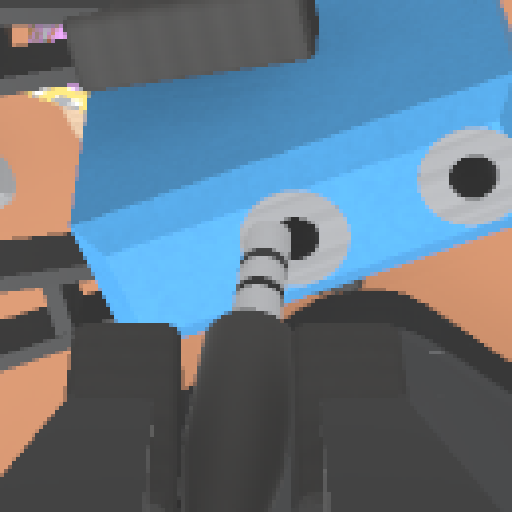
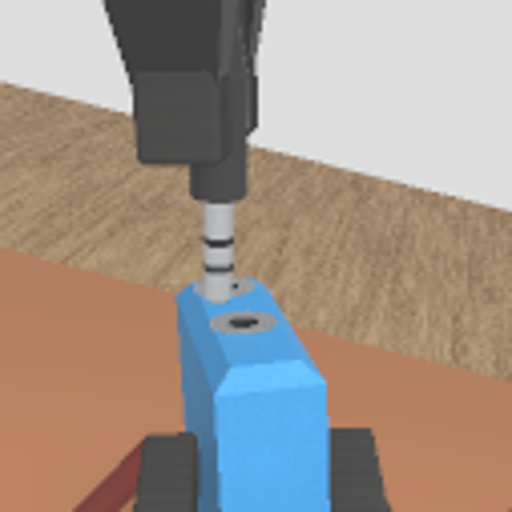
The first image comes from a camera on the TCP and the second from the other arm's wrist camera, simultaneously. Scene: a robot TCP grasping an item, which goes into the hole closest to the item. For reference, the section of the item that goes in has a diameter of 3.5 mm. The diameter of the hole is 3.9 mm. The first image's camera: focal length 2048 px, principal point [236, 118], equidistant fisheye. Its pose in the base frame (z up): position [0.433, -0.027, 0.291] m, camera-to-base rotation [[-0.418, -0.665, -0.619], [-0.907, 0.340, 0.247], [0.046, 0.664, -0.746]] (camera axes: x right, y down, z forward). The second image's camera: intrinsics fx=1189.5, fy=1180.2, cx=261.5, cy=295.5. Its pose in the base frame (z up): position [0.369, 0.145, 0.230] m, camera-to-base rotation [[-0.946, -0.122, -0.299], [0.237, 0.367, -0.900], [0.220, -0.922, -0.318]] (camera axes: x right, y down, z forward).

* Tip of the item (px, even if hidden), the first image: [269, 234]
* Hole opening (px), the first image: [294, 238]
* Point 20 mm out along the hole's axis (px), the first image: [301, 383]
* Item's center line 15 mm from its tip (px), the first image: [249, 357]
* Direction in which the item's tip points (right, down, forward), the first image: [0.10, -0.52, 0.85]
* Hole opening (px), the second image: [242, 322]
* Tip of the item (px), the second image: [218, 299]
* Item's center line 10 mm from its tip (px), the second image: [218, 224]
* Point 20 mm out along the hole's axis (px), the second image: [235, 167]
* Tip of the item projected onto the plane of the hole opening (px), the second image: [219, 327]
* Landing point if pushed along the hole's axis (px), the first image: [268, 210]

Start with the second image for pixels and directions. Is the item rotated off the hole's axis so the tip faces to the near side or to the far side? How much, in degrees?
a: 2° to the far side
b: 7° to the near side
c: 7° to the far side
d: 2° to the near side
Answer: c

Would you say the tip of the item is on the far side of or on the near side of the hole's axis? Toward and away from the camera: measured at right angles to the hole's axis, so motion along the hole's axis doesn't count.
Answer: Near side

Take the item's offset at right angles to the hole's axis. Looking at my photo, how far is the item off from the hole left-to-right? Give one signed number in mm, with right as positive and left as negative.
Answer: -2.9 mm

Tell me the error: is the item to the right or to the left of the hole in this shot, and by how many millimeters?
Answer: To the left, 2.9 millimeters

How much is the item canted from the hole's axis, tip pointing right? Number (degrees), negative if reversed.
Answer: -3
